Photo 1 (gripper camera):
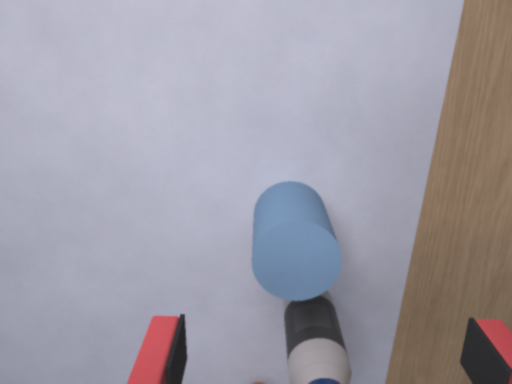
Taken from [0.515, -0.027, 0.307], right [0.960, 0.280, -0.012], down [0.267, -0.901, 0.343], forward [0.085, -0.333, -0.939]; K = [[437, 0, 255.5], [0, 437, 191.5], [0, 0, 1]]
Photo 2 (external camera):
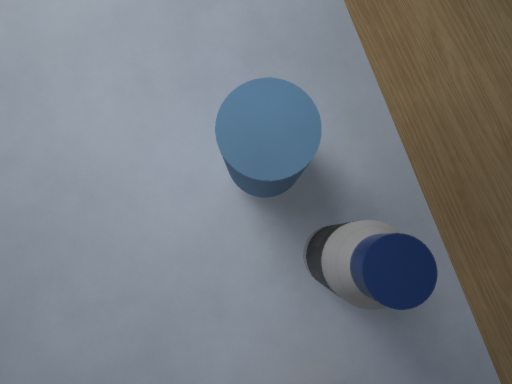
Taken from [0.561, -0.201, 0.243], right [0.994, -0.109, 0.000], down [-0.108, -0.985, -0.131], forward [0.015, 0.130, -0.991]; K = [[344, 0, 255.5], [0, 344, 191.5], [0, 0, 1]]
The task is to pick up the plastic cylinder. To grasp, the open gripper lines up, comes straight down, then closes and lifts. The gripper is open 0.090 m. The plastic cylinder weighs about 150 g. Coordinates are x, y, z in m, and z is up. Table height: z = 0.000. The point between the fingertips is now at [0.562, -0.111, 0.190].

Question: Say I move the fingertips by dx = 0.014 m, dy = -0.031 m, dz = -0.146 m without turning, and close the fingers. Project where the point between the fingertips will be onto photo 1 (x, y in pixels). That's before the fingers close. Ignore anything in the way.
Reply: [298, 236]

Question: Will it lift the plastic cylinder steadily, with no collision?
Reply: Yes.

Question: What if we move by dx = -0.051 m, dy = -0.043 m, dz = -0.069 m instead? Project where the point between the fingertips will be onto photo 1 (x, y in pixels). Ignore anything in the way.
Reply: [180, 290]

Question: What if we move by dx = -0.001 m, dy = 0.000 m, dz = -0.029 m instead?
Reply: [311, 288]

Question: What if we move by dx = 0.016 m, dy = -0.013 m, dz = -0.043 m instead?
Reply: [335, 305]

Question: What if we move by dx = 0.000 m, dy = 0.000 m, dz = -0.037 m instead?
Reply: [312, 277]

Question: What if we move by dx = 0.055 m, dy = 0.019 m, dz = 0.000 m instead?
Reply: [507, 331]
